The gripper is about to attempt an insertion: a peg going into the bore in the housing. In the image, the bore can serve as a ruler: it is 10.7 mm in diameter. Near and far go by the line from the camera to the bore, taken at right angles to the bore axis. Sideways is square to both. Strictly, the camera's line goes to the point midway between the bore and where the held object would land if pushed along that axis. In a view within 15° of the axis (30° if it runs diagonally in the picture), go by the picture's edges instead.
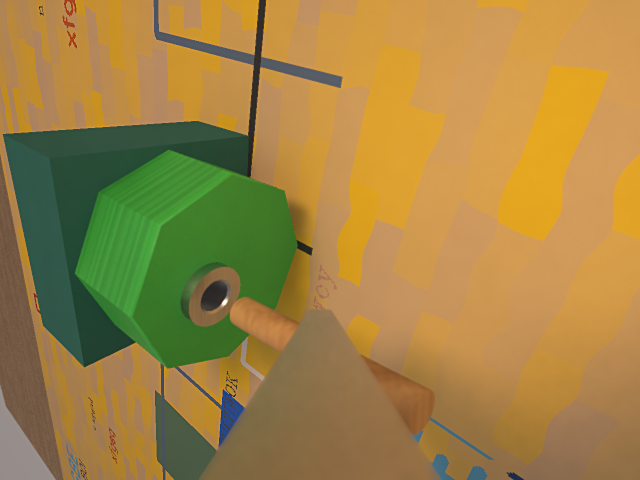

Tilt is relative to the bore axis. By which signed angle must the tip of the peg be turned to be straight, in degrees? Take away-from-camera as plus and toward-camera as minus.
-13°
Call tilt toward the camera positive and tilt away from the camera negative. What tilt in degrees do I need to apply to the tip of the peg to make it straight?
+13°
